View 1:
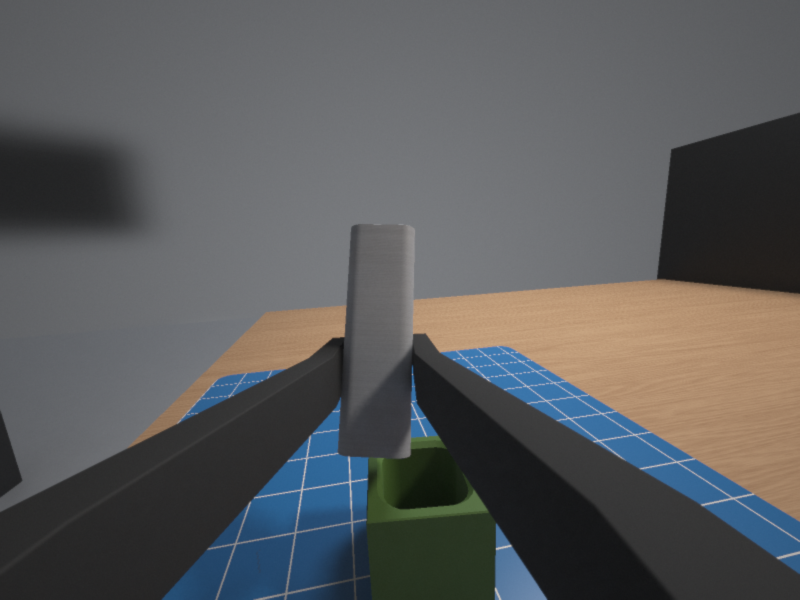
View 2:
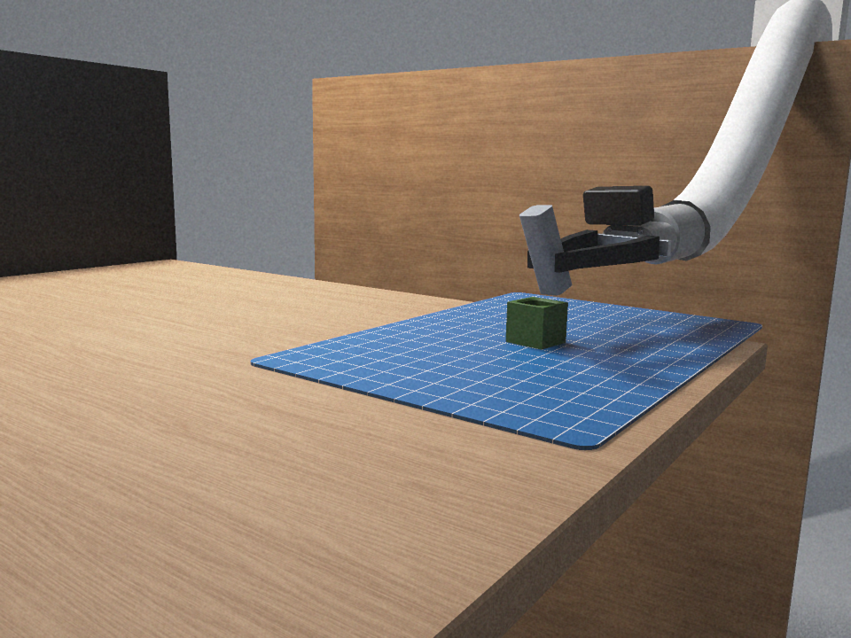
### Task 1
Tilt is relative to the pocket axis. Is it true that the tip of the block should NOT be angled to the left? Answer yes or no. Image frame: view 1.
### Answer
yes

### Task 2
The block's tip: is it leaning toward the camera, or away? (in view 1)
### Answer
toward

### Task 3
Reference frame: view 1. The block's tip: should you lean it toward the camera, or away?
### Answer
away

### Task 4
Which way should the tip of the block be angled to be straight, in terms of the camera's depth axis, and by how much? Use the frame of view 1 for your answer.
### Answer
Away from the camera, 22°

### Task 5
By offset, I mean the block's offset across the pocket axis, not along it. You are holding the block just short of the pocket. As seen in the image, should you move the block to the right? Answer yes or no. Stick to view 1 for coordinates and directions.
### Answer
Yes

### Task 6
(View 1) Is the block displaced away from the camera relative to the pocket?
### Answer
No

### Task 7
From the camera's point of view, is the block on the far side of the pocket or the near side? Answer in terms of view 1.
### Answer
The near side
